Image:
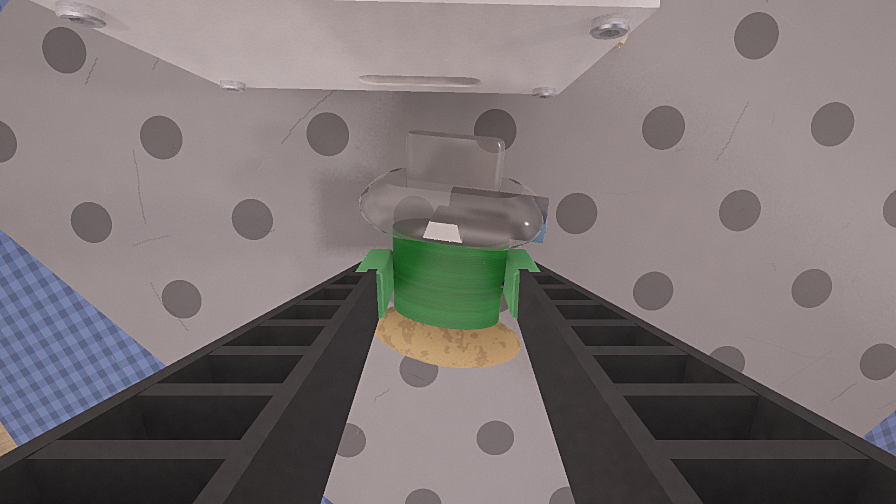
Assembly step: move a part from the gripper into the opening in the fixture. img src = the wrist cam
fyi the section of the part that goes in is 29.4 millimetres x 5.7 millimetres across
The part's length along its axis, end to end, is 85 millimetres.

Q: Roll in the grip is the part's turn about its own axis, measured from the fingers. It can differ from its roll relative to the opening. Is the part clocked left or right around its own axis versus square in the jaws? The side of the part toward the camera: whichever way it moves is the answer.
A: Left

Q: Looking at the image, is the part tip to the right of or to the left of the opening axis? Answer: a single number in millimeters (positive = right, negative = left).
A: +10.1

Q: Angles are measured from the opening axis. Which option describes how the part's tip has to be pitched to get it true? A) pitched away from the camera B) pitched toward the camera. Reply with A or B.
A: A

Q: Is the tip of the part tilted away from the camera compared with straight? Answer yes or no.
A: no

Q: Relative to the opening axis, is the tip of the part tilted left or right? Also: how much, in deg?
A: Right, 1 degree

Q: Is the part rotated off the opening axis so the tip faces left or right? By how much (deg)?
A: Right, 1 degree

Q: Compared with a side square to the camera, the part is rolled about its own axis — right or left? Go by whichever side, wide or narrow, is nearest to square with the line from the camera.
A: Left

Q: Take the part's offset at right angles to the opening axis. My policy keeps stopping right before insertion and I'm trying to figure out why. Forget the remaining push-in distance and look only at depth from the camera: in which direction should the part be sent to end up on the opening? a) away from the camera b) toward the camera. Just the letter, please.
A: b

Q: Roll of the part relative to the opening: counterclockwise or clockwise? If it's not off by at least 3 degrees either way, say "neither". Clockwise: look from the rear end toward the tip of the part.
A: Counterclockwise
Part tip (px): [455, 135]
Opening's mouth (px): [420, 81]
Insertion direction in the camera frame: [0.02, -0.99, -0.16]
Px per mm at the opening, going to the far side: 1.0
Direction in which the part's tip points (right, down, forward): [0.05, -0.87, -0.49]
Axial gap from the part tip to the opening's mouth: 13.6 mm
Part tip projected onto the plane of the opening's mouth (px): [456, 86]
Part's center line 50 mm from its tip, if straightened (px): [451, 302]
